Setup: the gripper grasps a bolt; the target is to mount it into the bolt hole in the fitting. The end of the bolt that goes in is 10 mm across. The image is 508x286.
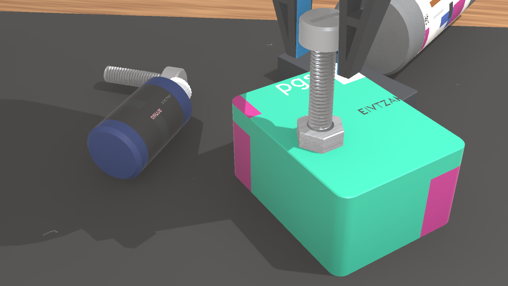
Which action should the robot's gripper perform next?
It's lined up and straight, so guide it straight in.
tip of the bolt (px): (319, 123)
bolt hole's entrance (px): (320, 124)
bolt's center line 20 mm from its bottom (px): (322, 81)
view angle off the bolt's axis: 56°
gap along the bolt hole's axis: 0.2 mm
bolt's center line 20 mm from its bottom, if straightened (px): (322, 81)
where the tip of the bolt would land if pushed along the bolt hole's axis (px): (319, 124)
